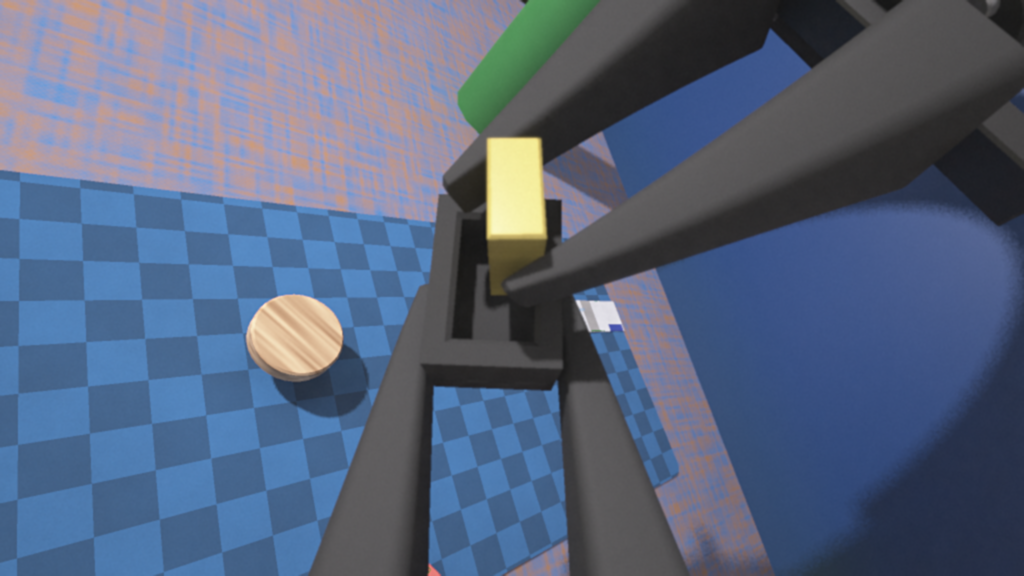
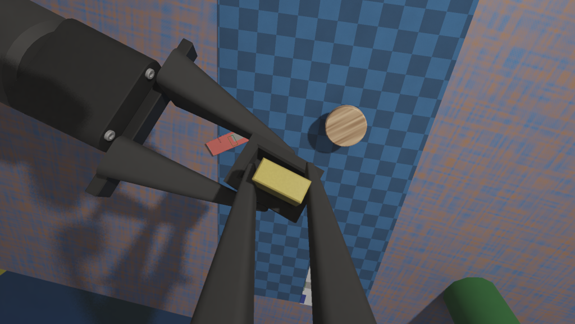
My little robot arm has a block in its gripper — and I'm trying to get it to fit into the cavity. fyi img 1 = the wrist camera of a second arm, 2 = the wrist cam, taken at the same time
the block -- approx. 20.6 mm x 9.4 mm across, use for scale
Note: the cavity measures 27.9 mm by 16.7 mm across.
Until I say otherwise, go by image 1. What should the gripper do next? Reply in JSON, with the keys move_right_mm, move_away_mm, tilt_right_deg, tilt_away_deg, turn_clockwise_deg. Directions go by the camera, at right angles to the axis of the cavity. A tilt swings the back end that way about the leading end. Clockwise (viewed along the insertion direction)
{"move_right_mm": -3.5, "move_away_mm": -5.1, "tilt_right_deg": 0, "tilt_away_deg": -2, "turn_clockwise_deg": 3}
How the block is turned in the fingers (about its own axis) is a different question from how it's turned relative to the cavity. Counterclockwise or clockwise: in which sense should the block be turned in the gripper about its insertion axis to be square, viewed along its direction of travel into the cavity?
Counterclockwise
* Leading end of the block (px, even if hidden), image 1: (513, 251)
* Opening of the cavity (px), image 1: (496, 275)
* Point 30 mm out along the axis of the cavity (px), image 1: (494, 191)
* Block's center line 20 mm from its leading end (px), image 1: (515, 194)
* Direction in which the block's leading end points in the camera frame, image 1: [-0.03, 0.40, 0.92]
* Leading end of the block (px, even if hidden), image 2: (280, 187)
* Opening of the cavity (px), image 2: (274, 175)
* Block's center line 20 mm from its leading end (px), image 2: (281, 181)
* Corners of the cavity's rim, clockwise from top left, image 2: (257, 146), (308, 175), (291, 206), (239, 176)
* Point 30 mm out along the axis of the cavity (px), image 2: (272, 161)
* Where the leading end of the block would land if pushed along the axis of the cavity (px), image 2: (280, 187)
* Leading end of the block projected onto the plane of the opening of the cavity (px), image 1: (513, 253)
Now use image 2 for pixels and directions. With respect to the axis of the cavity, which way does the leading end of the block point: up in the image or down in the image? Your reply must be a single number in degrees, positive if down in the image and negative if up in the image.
0
